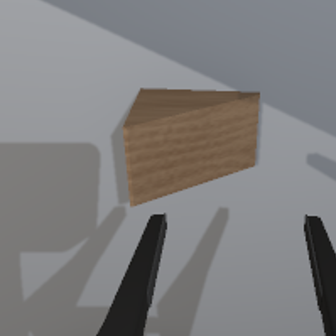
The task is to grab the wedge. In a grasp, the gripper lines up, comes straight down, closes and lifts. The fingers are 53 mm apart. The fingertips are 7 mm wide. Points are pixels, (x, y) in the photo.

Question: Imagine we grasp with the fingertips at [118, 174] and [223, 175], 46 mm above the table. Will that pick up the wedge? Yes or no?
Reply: No
